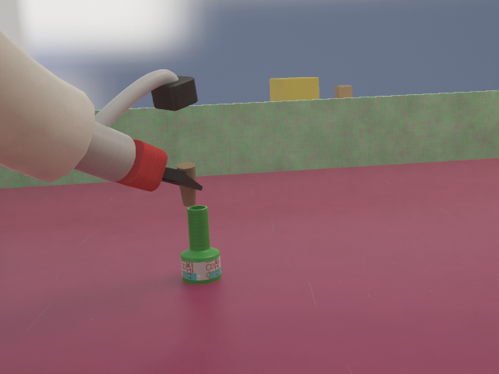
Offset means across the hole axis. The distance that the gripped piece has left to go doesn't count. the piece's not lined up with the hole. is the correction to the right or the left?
to the right

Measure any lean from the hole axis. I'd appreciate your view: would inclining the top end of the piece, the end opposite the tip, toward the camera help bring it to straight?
No
